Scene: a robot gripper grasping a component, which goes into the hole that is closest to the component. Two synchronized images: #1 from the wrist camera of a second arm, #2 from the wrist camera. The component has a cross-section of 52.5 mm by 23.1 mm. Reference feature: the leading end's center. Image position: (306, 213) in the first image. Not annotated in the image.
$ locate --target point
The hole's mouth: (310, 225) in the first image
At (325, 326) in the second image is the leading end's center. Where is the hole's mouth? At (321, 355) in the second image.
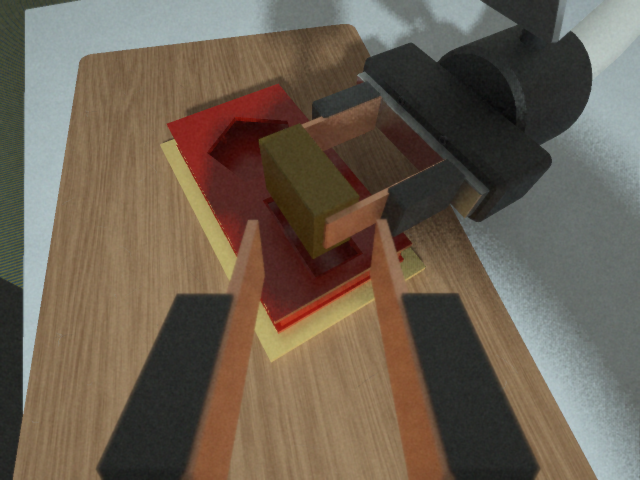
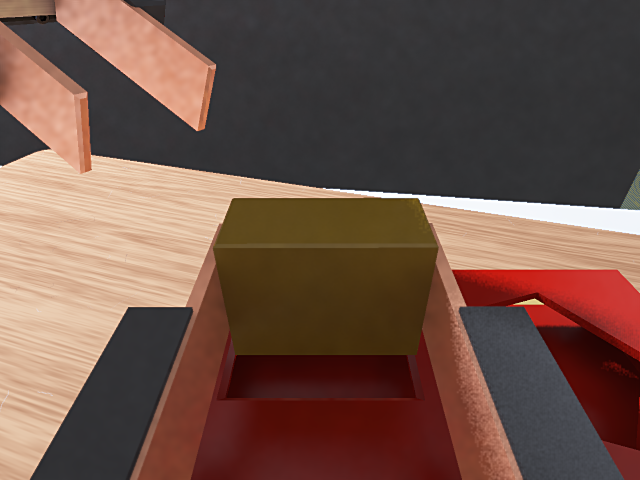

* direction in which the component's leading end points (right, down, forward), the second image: [0.00, 0.81, 0.58]
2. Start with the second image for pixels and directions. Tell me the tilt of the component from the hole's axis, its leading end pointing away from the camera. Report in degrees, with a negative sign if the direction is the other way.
0
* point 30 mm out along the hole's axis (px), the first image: (310, 195)
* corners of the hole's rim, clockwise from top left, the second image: (240, 323), (401, 323), (417, 394), (224, 394)
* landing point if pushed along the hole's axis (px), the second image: (325, 351)
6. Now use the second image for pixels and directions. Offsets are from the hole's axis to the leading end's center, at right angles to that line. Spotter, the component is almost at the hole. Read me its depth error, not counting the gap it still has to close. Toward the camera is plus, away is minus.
-1.9 mm
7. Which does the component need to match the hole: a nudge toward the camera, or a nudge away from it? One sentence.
It needs a nudge toward the camera.
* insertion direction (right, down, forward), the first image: [-0.02, 0.50, 0.86]
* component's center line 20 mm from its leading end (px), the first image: (306, 192)
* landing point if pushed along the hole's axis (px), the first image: (306, 225)
